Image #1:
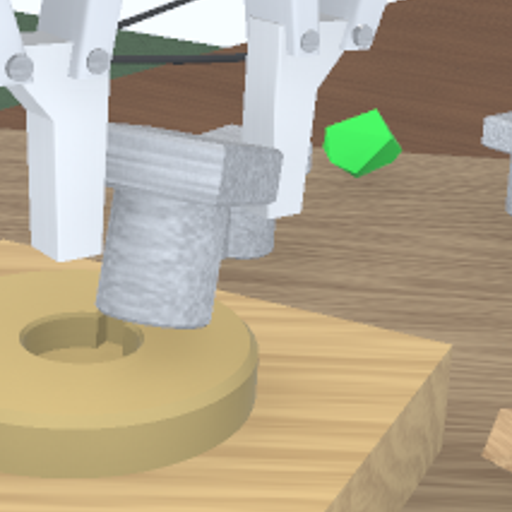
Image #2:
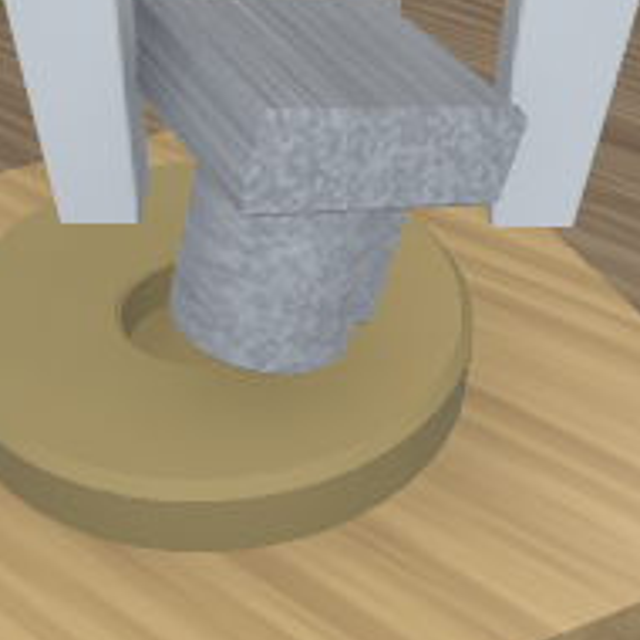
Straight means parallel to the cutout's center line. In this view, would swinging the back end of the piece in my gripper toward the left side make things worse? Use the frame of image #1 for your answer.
No

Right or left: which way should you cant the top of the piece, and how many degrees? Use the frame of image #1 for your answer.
Left, 7 degrees

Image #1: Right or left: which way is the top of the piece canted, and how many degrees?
Right, 7 degrees

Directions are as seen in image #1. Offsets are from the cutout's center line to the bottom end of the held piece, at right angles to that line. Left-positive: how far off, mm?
-13.4 mm

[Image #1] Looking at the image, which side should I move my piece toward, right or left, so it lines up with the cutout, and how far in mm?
Left, 13.4 mm

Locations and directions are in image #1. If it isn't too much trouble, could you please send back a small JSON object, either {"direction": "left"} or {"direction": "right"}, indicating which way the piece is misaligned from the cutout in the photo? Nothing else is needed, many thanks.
{"direction": "right"}

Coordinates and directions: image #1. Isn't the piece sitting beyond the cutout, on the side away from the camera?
No

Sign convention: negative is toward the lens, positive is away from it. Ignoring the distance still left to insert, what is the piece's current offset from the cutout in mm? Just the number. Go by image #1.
-5.7

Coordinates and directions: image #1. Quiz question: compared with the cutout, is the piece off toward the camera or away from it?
Toward it

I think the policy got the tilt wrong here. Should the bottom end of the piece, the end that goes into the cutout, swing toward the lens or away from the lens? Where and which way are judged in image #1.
away
